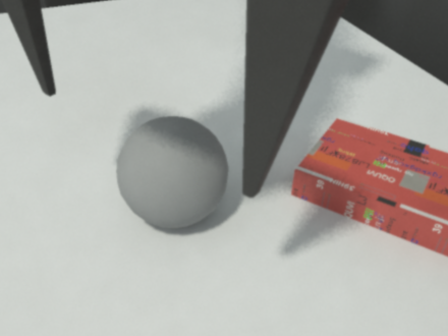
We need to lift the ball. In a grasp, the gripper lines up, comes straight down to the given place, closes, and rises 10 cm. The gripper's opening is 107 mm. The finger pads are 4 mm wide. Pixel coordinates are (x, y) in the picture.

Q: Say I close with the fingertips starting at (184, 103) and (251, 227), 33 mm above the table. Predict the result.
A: It slips out as the fingers close.
